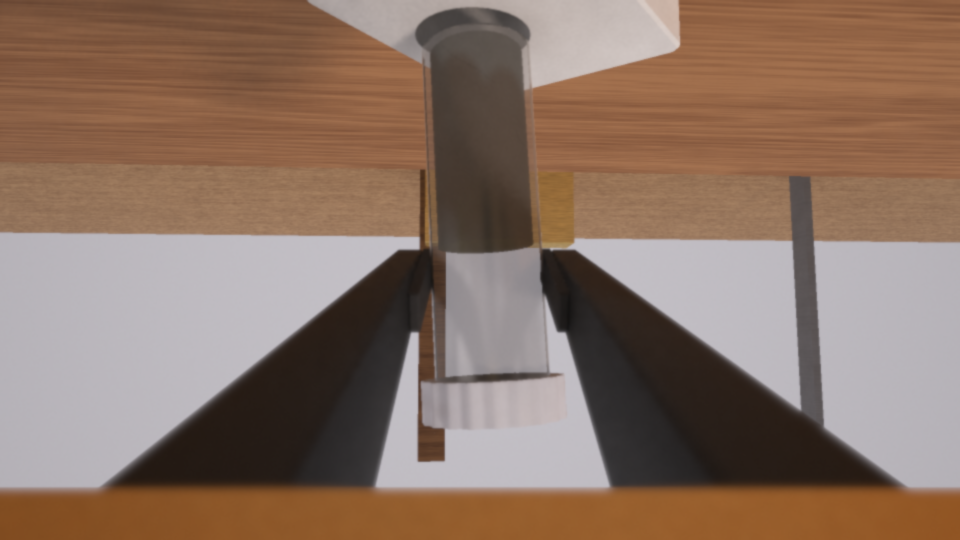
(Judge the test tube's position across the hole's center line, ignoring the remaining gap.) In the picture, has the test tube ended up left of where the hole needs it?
No

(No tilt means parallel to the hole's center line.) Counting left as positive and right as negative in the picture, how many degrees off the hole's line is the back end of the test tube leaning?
-3°

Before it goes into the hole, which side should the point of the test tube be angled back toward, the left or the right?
It should be angled back toward the right.
